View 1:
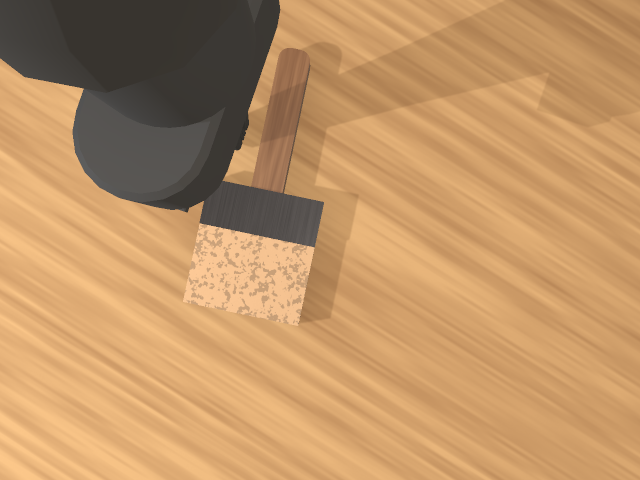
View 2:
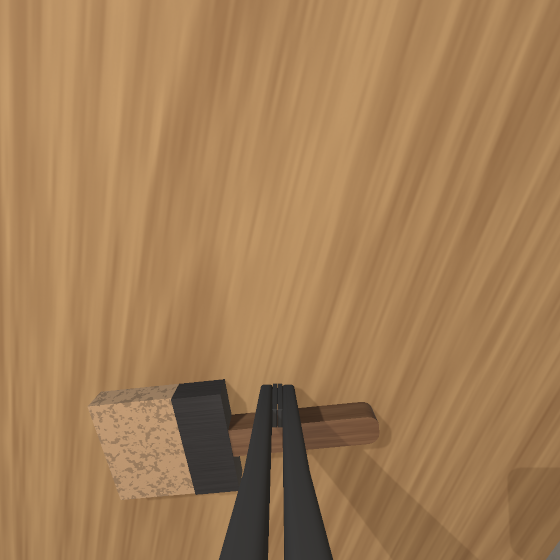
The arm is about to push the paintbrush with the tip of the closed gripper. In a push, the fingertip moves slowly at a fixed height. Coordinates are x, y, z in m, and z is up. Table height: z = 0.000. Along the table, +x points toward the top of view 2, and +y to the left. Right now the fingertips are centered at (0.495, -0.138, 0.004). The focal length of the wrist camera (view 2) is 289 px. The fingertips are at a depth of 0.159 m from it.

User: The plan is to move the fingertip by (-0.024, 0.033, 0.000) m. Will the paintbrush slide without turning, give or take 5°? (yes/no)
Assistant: yes

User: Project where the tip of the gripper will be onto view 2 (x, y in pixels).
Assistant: (219, 427)

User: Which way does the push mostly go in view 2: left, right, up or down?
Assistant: left

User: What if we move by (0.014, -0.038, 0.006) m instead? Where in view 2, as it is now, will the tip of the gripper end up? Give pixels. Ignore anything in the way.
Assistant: (350, 375)

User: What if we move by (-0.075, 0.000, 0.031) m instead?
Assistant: (277, 552)

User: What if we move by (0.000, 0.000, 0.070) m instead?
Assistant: (276, 533)

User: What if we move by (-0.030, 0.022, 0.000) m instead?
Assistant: (239, 436)

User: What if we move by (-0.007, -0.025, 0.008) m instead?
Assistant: (324, 411)

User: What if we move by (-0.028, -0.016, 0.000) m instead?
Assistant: (304, 433)
